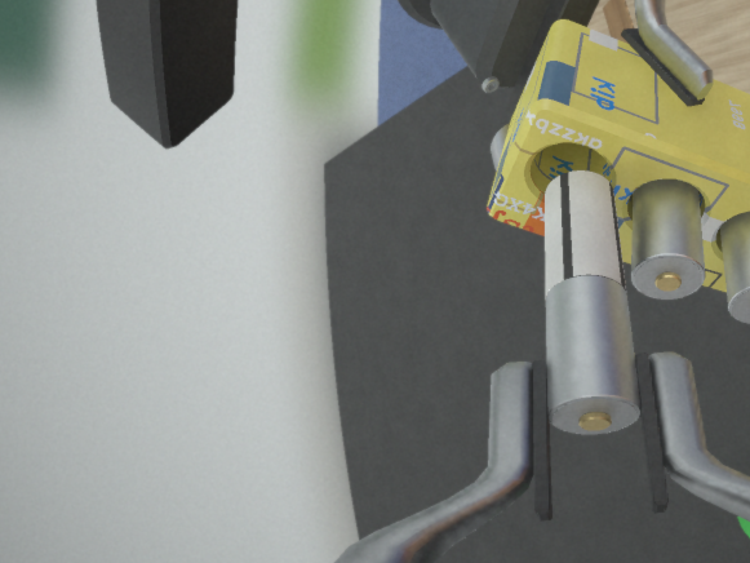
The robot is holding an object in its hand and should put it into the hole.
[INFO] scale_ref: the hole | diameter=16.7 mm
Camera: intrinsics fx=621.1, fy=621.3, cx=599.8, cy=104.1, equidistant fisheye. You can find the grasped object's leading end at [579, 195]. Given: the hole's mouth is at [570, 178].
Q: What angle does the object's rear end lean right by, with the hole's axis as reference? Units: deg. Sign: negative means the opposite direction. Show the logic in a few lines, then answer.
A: Tip at [579, 195]
50 mm back along its center line: [594, 417]
If it were straight, that would be at [553, 417]
The difference has a component of 41.0 px right
At about 6.56 px/mm, that's 41.0 / 6.56 = 6.2 mm
Its rear end leans asin(6.2 / 50) = 7° that way, so its tip points left
=> 7
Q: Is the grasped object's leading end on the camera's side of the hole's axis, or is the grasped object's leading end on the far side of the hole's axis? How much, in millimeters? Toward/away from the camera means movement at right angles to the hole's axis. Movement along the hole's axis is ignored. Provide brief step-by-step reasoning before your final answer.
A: Tip at [579, 195], hole at [570, 178]
Gap along the axis ≈ 0.9 mm
Pushed straight in, it lands at [579, 192]
Its miss has a component of 12.7 px away from the camera
Scale that way ≈ 3.53 px/mm
Offset = 12.7 / 3.53 = 3.6 mm
=> Far side, 3.6 mm
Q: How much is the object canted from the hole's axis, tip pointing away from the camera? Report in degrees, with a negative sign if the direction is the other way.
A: 1
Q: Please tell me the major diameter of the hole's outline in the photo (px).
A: 82 px
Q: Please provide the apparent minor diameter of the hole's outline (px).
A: 60 px
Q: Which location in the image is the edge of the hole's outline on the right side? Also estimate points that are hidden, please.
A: [610, 183]
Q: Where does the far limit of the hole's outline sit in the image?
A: [566, 206]
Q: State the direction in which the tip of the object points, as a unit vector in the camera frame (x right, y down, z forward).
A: [-0.07, -0.58, 0.81]
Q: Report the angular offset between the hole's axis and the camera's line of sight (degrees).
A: 43°
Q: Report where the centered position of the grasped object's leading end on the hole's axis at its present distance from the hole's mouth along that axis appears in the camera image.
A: [569, 181]
